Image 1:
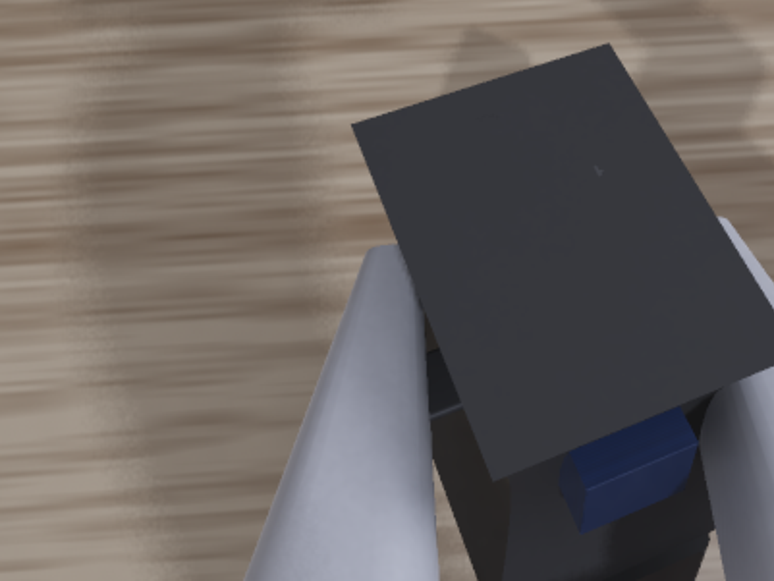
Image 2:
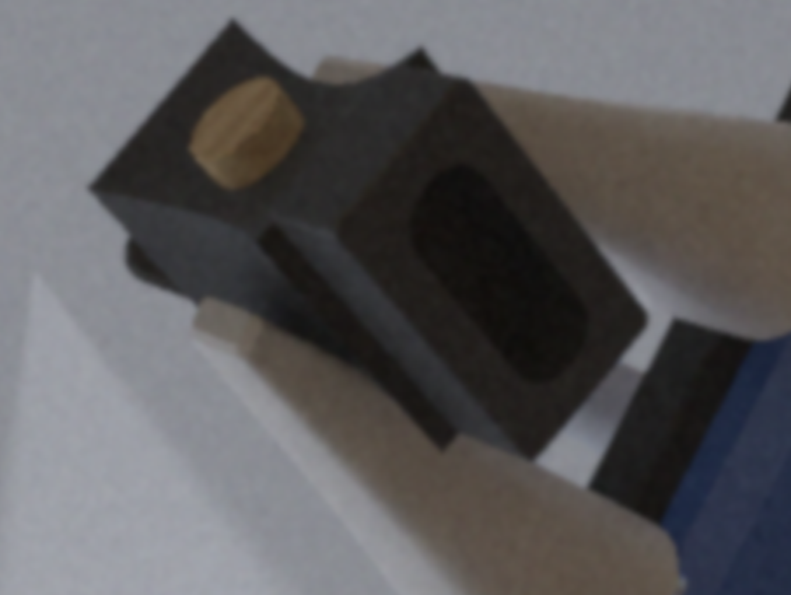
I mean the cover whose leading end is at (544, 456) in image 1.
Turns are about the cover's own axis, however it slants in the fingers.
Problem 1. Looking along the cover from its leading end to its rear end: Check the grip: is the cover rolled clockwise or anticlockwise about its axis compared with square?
clockwise
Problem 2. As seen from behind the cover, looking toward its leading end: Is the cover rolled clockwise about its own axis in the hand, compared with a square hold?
no
